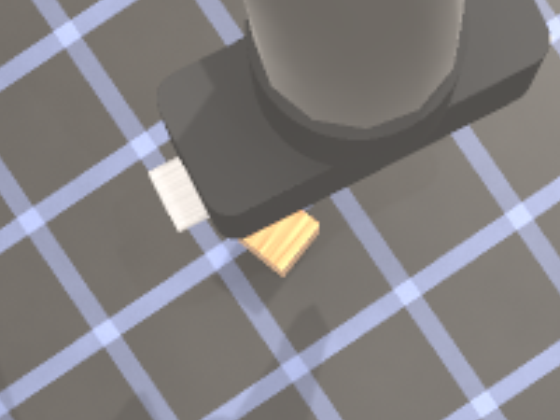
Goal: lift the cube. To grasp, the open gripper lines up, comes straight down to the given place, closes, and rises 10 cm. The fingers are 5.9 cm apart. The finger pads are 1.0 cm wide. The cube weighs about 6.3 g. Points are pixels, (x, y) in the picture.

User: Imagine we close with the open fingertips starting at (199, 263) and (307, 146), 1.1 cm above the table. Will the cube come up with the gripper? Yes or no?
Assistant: Yes
